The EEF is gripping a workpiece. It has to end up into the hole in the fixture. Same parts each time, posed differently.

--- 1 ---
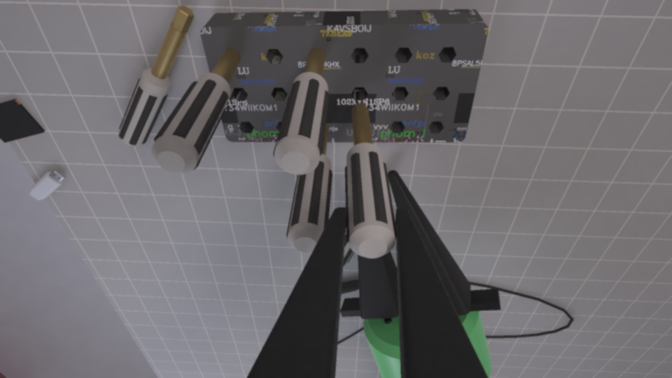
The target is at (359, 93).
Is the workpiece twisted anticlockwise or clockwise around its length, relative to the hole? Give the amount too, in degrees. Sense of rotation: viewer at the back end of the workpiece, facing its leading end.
Clockwise, 2 deg
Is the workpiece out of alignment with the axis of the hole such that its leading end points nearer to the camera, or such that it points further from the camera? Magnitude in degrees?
Further, 3 deg
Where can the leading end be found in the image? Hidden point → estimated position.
(359, 109)

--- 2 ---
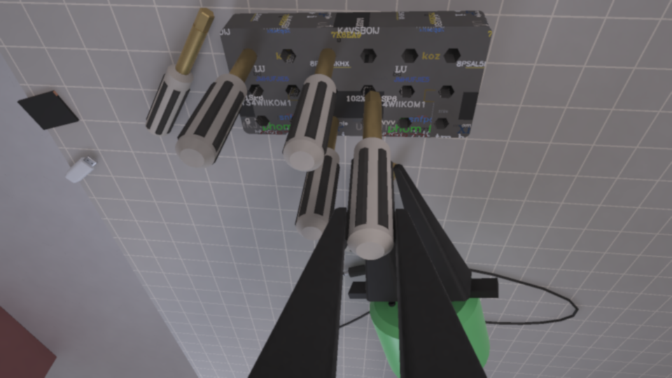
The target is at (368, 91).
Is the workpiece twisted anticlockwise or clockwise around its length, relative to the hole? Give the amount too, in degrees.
Clockwise, 11 deg
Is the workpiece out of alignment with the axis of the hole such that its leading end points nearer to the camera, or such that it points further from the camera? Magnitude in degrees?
0 deg
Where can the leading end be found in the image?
(373, 97)

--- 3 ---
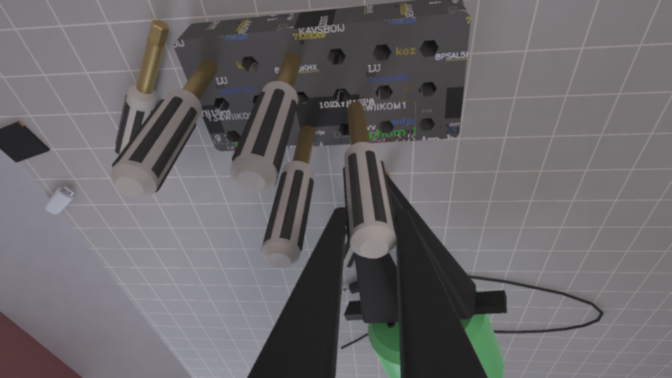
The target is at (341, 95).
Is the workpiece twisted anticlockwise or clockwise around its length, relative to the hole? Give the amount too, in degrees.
Clockwise, 4 deg
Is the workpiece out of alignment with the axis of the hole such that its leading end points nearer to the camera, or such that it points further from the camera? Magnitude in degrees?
Further, 5 deg
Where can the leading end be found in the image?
(355, 107)

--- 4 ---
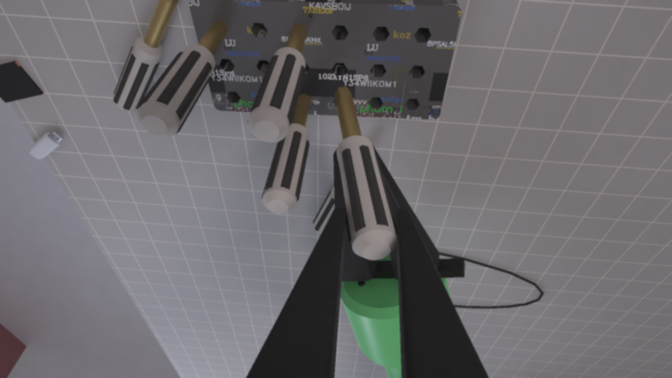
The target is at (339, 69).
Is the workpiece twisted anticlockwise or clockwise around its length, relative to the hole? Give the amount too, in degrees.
Anticlockwise, 3 deg
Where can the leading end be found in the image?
(342, 93)

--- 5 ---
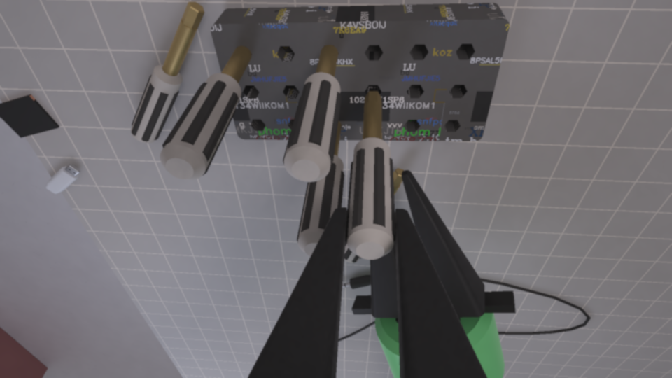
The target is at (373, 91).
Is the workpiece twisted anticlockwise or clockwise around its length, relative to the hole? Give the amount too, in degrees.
0 deg
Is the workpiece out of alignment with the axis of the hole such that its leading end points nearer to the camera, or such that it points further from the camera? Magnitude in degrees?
0 deg
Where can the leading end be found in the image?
(373, 97)

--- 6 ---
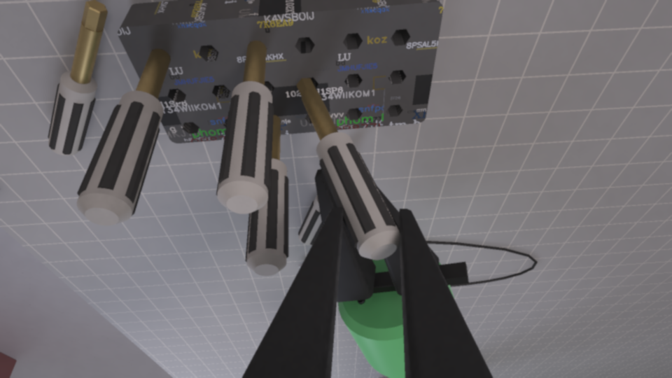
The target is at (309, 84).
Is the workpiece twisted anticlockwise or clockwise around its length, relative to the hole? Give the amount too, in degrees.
Clockwise, 14 deg
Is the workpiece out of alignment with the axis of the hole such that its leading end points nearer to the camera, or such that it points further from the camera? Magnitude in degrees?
0 deg
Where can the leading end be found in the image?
(304, 84)

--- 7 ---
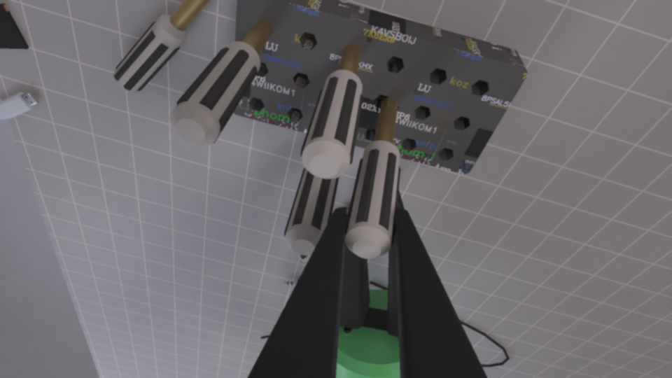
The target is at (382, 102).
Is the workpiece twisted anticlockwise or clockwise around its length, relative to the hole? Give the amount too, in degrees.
Clockwise, 3 deg
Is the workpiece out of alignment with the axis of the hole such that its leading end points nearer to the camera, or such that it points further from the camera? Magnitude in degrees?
Further, 1 deg
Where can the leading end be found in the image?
(389, 104)

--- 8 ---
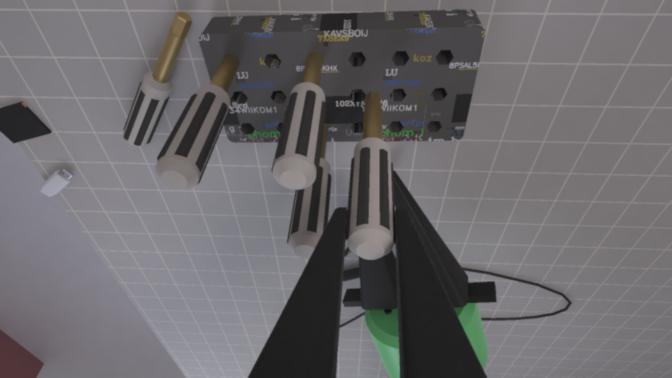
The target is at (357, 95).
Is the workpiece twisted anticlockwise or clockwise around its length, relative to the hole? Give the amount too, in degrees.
Clockwise, 16 deg
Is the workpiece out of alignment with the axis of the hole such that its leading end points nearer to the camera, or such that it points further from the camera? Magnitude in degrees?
Further, 2 deg
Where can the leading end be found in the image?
(373, 97)
